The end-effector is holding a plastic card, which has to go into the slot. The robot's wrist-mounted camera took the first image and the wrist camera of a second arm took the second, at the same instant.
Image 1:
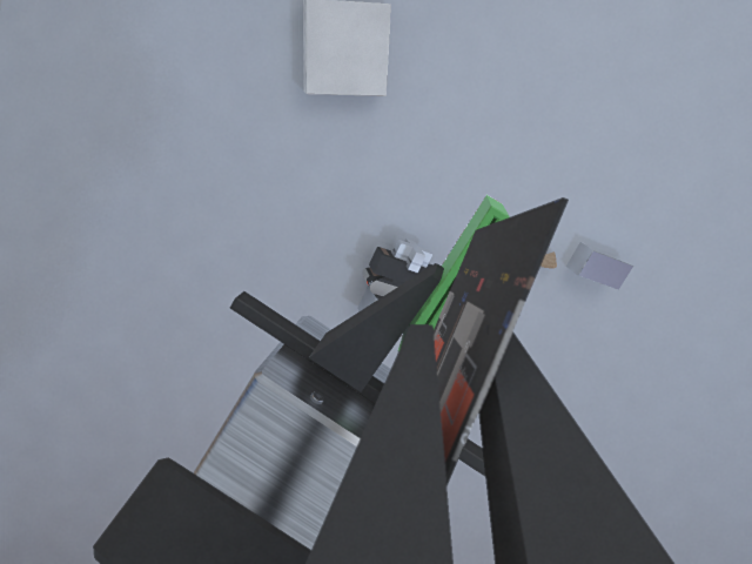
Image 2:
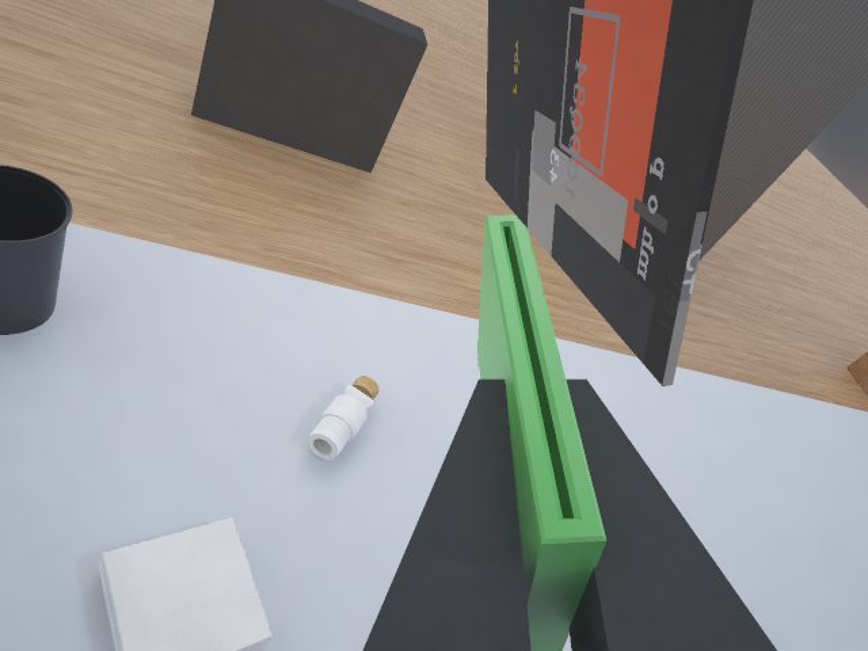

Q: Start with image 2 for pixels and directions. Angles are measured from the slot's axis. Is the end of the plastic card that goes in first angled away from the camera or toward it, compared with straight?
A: toward
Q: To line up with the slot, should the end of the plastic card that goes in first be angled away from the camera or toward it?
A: away
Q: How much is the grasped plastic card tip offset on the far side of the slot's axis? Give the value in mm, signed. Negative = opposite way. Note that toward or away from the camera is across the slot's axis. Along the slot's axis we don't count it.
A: -4
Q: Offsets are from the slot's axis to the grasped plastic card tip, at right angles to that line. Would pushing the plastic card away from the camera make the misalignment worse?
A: No
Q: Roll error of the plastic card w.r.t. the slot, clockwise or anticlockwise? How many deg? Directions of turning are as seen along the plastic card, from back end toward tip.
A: Anticlockwise, 9 deg
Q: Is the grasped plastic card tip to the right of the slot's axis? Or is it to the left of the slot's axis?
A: Right
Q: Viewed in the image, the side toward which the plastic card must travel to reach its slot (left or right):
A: Left
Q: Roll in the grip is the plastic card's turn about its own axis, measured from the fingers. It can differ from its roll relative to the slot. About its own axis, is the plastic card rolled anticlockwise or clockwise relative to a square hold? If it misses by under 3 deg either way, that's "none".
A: Clockwise
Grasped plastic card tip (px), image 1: [442, 312]
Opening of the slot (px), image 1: [450, 287]
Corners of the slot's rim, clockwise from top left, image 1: [492, 220], [495, 222], [413, 348], [410, 347]
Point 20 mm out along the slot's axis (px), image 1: [449, 304]
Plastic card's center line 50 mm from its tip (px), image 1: [462, 335]
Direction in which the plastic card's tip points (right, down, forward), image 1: [0.03, -0.04, 1.00]
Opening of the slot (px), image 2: [531, 337]
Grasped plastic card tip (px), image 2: [549, 251]
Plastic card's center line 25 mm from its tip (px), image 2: [567, 10]
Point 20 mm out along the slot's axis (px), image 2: [548, 220]
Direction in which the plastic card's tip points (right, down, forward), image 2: [0.02, 0.86, 0.51]
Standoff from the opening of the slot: 18 mm
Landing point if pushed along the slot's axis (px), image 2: [533, 356]
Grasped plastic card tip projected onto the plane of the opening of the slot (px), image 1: [444, 295]
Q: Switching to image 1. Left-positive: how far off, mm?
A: 2 mm
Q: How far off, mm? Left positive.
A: 2 mm
